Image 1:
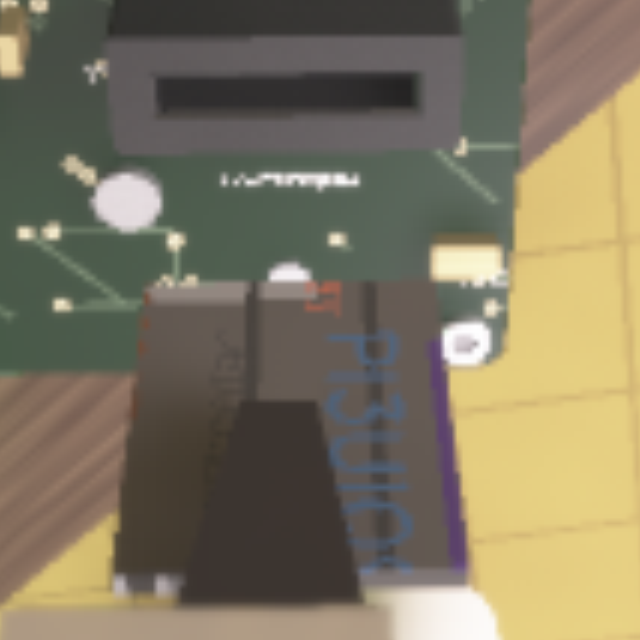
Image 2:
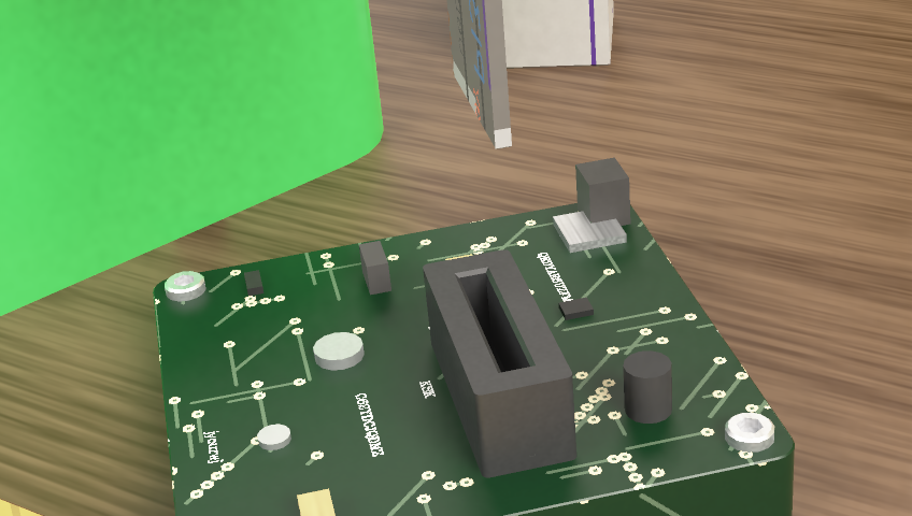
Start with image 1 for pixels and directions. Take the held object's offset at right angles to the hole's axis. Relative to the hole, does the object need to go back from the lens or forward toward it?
Back from the lens, 0.7 mm.
